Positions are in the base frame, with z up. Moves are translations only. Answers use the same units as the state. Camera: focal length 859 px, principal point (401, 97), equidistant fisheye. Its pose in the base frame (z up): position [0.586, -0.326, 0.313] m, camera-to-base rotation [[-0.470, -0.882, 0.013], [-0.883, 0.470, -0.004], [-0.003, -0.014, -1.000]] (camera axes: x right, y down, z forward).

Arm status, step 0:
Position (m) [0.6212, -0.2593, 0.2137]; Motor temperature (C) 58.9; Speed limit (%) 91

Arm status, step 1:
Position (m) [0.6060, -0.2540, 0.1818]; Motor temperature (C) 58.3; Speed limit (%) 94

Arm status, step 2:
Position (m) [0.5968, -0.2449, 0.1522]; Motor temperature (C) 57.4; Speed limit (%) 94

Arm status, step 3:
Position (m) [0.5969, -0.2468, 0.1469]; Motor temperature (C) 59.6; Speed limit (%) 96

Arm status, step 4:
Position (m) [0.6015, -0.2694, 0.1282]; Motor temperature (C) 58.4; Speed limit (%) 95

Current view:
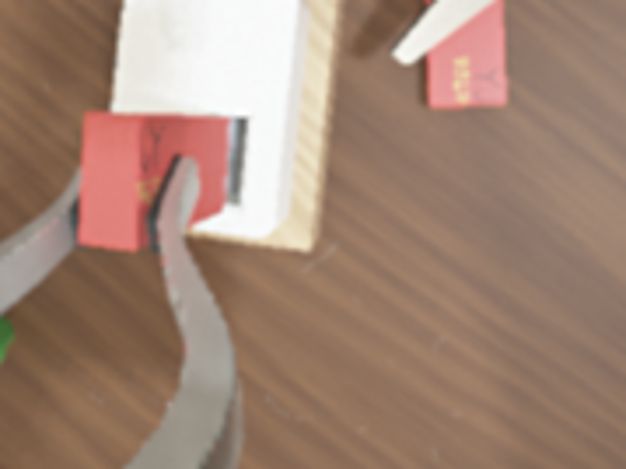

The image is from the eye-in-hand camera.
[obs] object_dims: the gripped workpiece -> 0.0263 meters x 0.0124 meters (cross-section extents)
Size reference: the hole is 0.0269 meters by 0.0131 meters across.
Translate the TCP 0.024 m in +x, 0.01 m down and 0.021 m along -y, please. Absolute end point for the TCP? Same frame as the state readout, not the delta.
[0.6255, -0.2904, 0.1182]
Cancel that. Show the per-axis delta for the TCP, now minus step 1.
[-0.0045, -0.0154, -0.0536]
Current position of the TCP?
[0.6015, -0.2694, 0.1282]
